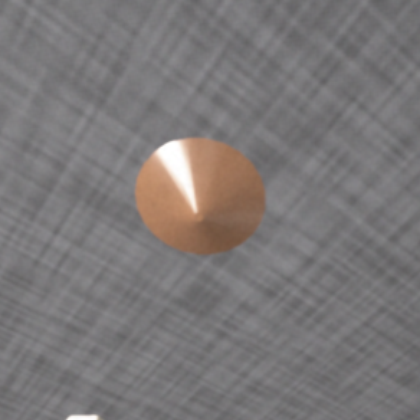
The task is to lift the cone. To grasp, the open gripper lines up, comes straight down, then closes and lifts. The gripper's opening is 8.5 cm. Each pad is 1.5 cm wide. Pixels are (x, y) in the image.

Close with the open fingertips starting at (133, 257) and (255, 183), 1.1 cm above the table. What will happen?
It slips out of the fingers as they lift.
